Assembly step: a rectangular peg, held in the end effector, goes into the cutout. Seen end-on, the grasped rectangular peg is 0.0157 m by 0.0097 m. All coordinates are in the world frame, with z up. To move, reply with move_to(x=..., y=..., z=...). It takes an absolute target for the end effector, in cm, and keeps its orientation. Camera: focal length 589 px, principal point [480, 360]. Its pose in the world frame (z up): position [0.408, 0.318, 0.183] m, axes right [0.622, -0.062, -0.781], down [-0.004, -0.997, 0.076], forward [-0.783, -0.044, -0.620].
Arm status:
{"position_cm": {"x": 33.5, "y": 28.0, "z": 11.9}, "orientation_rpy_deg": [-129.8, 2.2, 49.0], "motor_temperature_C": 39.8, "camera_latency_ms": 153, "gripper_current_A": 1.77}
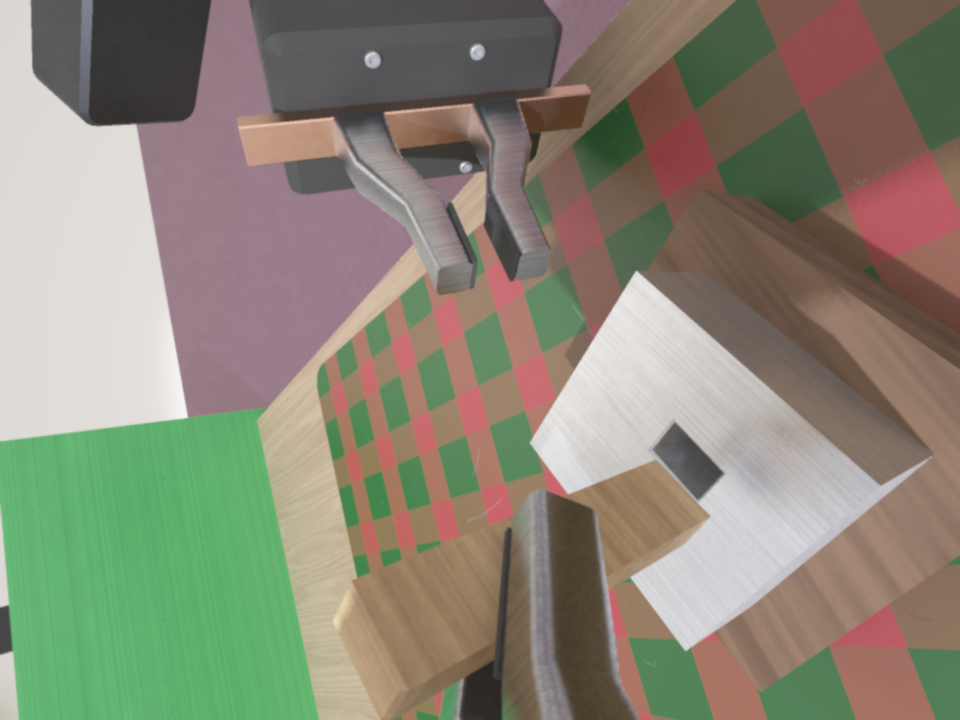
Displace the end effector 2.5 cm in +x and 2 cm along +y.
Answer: move_to(x=36.0, y=30.0, z=11.9)
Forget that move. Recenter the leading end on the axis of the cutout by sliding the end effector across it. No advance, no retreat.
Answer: move_to(x=32.7, y=28.4, z=11.9)
